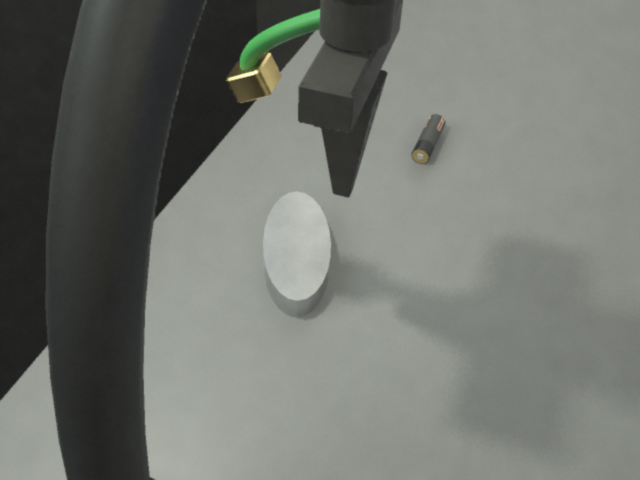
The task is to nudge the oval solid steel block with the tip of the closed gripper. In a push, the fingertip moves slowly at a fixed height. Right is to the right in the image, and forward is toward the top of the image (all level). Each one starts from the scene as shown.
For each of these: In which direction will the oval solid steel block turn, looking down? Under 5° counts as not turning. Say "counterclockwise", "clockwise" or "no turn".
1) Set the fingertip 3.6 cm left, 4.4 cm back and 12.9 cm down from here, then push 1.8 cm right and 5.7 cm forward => counterclockwise
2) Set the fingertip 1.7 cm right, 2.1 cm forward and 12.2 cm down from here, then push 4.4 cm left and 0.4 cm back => clockwise
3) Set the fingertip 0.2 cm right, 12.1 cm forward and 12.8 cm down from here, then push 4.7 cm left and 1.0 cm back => counterclockwise
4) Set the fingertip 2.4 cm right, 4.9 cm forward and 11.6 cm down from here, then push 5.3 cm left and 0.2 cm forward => no turn
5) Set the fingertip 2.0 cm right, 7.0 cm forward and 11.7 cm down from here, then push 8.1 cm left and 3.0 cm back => no turn
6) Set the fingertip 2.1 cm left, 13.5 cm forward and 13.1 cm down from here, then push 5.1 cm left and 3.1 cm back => counterclockwise
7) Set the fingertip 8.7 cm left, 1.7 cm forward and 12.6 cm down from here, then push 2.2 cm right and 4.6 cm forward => clockwise
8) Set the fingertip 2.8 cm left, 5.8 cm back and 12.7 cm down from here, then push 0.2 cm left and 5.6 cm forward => no turn
